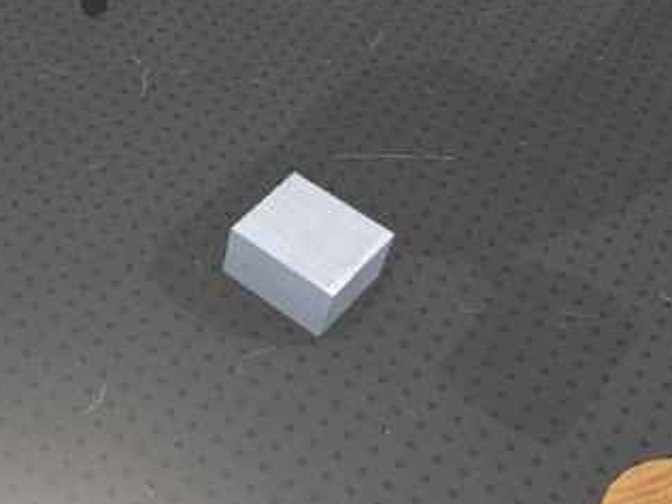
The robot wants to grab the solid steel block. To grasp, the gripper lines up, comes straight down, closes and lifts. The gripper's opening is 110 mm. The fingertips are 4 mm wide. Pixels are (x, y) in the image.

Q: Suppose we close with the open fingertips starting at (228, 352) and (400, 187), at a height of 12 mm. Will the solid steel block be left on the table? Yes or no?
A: No
